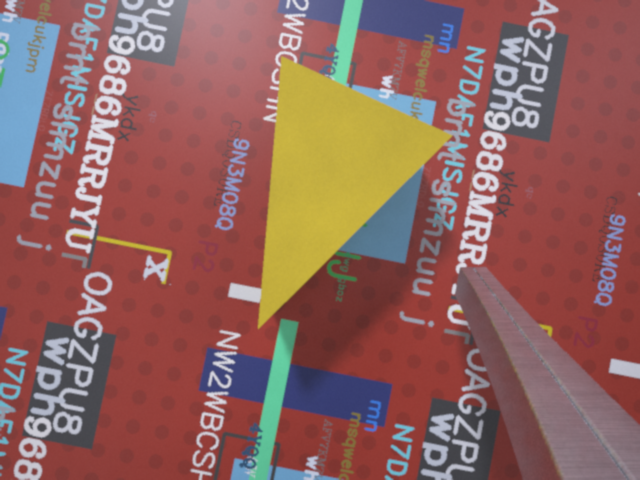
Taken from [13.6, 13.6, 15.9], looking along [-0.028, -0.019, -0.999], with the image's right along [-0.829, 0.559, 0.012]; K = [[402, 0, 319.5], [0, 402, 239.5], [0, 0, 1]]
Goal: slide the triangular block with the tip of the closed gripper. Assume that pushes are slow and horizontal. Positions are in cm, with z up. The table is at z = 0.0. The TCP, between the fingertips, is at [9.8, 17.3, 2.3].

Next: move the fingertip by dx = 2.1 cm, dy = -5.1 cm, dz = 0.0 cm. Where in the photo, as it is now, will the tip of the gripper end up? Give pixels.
[334, 189]

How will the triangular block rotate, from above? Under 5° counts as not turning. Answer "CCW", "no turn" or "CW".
no turn
